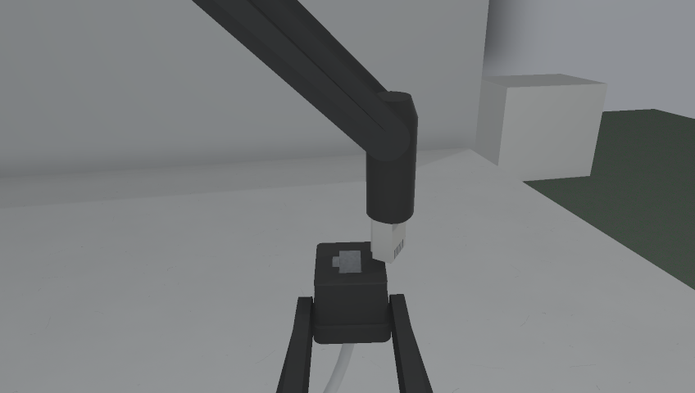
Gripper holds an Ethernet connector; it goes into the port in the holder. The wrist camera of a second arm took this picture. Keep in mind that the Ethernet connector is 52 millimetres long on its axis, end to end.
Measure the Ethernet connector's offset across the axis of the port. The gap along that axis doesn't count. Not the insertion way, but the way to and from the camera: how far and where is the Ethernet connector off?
2 mm too far from the camera
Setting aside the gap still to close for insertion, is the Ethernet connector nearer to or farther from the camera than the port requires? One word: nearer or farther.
farther
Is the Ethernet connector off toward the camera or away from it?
away
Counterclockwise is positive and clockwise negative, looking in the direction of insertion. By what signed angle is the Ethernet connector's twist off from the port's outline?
-28.6°
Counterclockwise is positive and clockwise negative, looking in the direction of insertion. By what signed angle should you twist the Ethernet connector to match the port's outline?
+28.6°
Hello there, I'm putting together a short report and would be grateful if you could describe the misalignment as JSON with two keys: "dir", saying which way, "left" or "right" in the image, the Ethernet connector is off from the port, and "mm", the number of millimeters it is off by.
{"dir": "right", "mm": 13}
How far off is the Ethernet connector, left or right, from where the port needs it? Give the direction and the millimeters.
13 mm right
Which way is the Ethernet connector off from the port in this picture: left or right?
right
